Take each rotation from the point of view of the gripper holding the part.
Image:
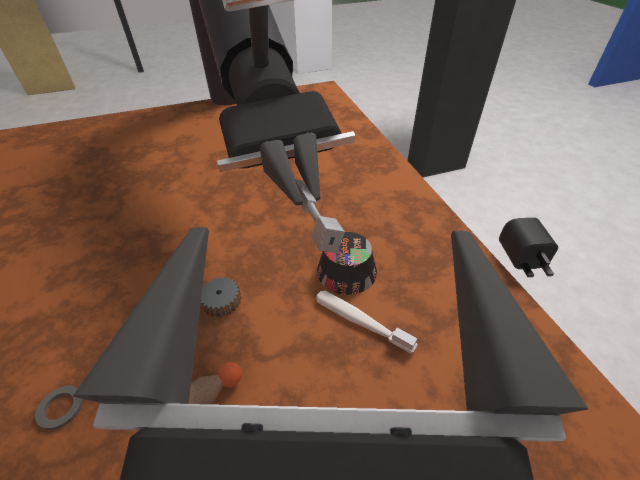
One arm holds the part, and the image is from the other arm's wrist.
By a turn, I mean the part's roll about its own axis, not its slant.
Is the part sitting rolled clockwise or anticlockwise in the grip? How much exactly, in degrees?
Anticlockwise, 25.0°
